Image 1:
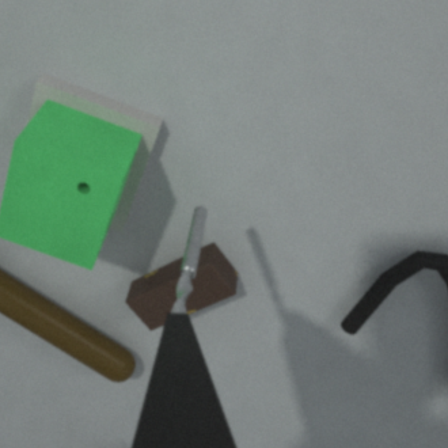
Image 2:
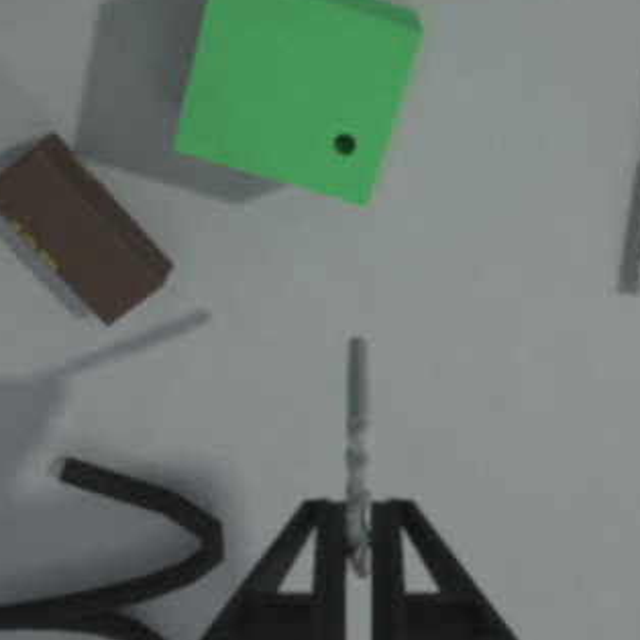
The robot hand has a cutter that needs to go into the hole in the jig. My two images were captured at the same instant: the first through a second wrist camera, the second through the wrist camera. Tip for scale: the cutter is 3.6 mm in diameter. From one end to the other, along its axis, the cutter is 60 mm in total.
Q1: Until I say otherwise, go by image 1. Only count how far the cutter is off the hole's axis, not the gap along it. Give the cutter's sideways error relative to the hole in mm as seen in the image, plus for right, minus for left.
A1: +32 mm

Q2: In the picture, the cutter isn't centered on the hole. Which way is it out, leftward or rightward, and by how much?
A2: Rightward, 32 mm

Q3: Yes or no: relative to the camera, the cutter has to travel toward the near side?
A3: No

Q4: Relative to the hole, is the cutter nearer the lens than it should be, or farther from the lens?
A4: Nearer
